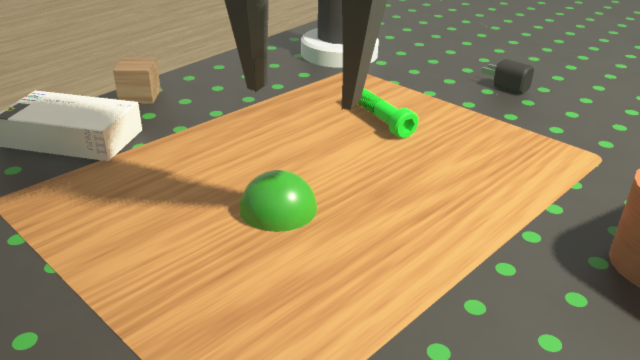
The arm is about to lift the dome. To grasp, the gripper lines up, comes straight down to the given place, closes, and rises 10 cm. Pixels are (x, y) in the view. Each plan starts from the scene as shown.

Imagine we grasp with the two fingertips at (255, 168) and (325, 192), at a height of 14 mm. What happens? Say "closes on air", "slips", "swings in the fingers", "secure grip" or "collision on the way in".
slips

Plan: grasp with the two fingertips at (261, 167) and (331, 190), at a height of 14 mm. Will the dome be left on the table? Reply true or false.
true
